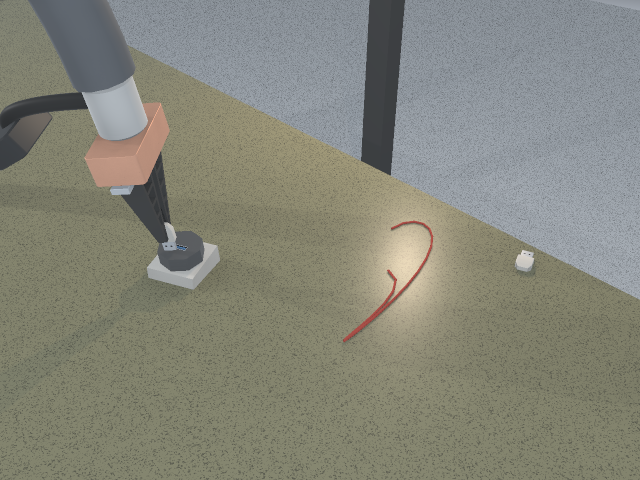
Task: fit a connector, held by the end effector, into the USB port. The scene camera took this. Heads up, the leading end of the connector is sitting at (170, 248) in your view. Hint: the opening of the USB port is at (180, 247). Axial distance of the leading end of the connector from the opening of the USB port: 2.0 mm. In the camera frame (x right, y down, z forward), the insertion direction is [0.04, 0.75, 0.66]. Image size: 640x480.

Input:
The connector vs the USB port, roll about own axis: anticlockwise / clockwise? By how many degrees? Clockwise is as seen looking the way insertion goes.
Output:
Unclear from this view: probably between 10 deg anticlockwise and 40 deg anticlockwise. A closer look or another angle would help.
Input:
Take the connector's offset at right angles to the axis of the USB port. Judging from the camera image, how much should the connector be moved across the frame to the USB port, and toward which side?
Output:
9.4 mm toward the right
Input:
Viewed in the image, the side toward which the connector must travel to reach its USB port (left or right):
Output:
Right
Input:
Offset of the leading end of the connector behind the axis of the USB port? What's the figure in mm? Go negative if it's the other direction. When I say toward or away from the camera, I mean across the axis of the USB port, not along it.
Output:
-1.1
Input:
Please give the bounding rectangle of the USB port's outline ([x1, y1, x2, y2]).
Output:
[173, 244, 187, 250]
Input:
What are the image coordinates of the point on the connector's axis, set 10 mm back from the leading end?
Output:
(168, 241)
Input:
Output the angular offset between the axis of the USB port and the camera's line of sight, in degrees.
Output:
50
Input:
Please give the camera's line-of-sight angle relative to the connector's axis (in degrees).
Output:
51
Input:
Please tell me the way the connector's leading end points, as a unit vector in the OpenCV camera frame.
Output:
[0.10, 0.74, 0.66]
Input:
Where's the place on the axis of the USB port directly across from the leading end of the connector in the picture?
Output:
(180, 245)
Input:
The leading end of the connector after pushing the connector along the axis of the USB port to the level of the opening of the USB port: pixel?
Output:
(171, 250)
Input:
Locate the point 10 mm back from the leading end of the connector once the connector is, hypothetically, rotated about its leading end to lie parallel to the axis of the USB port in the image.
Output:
(168, 241)
